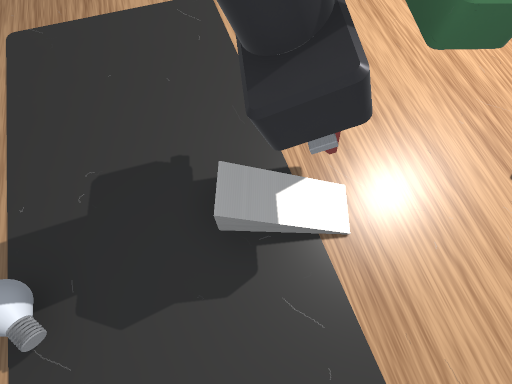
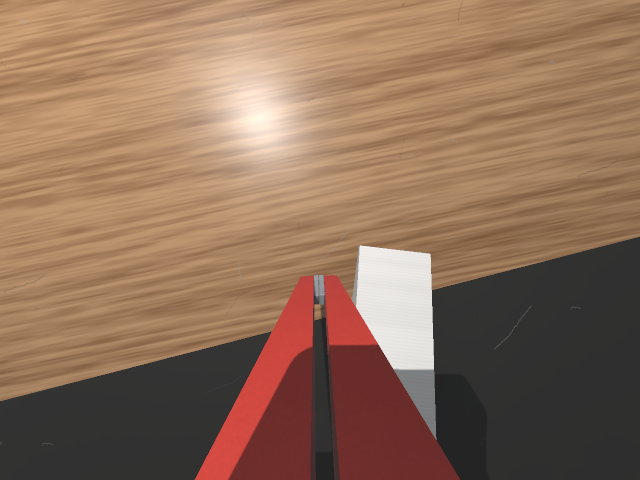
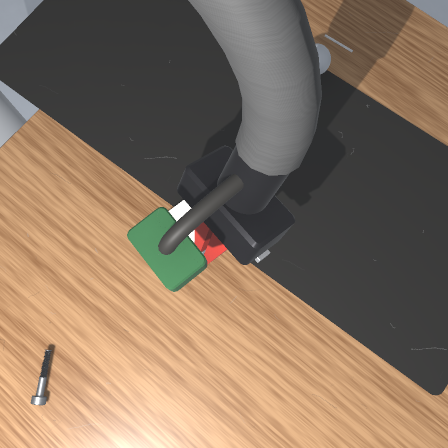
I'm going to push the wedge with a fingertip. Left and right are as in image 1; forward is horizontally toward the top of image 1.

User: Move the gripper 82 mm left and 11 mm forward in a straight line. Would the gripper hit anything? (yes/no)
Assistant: no
